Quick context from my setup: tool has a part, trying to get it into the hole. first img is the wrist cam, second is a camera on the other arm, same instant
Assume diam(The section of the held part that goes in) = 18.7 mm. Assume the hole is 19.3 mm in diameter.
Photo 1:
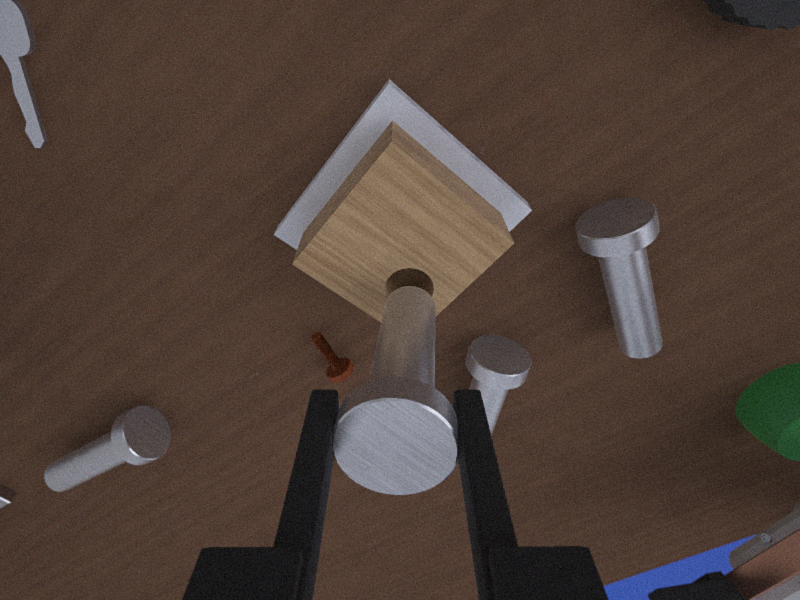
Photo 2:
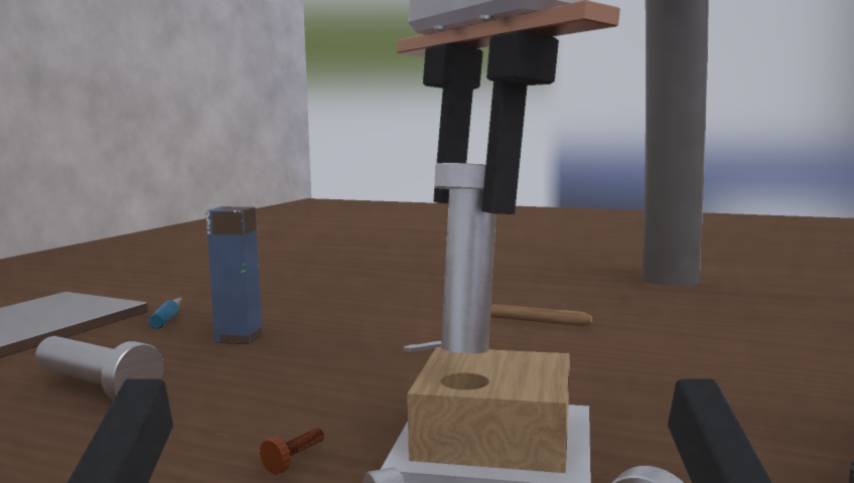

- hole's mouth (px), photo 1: x=409, y=289
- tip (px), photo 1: x=410, y=308
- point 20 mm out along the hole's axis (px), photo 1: x=410, y=319
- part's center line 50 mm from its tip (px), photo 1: x=400, y=393
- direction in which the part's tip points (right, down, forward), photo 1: [0.07, -0.45, 0.89]
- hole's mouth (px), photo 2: x=464, y=381
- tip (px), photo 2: x=464, y=348
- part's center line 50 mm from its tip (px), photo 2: x=471, y=222
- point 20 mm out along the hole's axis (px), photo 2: x=464, y=332
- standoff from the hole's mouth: 13 mm
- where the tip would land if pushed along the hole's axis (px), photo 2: x=465, y=381
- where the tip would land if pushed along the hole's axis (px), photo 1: x=409, y=289
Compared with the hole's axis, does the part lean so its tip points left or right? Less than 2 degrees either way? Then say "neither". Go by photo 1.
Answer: right
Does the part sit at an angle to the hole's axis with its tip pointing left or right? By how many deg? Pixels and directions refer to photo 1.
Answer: right, 4 degrees
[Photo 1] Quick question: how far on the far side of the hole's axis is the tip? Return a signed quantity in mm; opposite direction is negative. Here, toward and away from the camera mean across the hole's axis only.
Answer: 0
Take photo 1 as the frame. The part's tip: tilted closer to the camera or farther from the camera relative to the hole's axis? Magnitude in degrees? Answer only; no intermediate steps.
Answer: farther, 7 degrees
